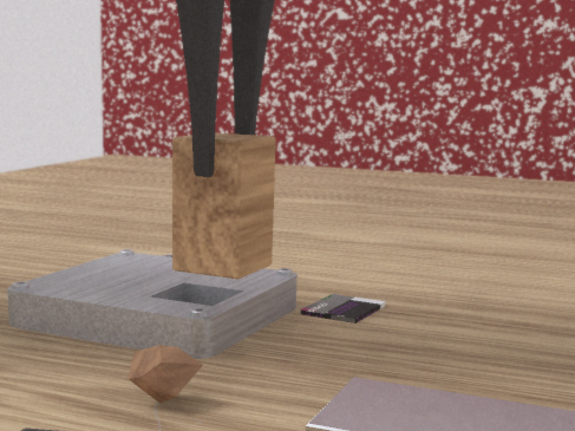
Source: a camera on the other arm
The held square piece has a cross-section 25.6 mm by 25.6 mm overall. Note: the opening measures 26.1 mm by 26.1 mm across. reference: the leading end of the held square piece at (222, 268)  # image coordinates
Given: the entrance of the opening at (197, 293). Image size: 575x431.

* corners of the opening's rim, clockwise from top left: (149, 296), (183, 282), (244, 290), (212, 306)
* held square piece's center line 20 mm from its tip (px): (223, 211)
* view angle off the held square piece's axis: 78°
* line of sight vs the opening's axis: 76°
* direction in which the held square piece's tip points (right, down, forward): [-0.02, 0.96, 0.27]
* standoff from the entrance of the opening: 14.0 mm
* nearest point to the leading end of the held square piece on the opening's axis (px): (197, 256)
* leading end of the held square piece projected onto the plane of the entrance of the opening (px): (222, 307)
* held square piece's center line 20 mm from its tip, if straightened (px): (223, 211)
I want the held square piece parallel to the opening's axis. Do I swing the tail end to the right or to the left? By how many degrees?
0°
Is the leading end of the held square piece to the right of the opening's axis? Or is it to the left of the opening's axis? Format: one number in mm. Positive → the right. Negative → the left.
9.0
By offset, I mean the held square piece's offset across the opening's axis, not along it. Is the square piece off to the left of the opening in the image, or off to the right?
It's off to the right.
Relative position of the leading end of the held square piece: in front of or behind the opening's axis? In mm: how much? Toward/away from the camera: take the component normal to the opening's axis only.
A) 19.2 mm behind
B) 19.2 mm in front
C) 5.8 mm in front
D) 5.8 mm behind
B
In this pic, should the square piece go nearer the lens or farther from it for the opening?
Farther
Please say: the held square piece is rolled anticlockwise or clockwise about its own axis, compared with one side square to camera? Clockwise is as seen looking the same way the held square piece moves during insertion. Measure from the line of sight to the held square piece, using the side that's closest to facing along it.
clockwise
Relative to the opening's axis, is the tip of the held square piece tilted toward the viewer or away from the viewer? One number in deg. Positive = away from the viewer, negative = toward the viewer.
0
